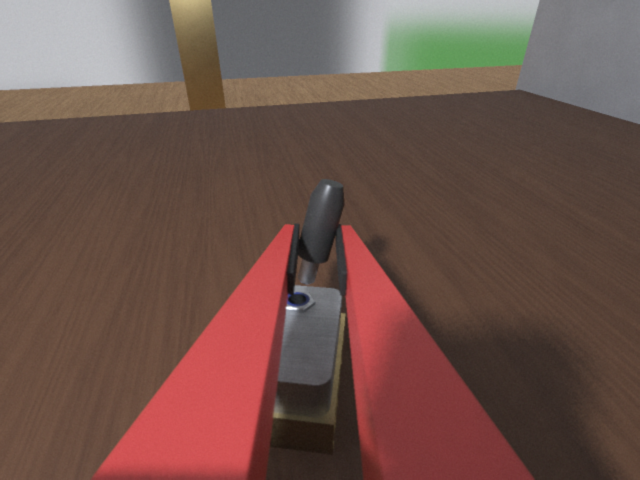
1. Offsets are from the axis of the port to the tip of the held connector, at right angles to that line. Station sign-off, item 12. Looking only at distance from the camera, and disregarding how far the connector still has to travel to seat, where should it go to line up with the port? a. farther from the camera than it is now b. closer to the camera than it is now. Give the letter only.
b
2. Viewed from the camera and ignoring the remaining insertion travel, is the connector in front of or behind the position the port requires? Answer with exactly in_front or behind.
behind
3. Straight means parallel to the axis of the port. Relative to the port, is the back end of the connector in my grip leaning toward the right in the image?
Yes
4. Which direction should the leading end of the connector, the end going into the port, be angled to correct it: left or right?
right
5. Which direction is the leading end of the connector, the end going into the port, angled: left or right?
left
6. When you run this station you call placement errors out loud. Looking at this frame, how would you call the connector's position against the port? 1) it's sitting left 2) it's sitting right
2
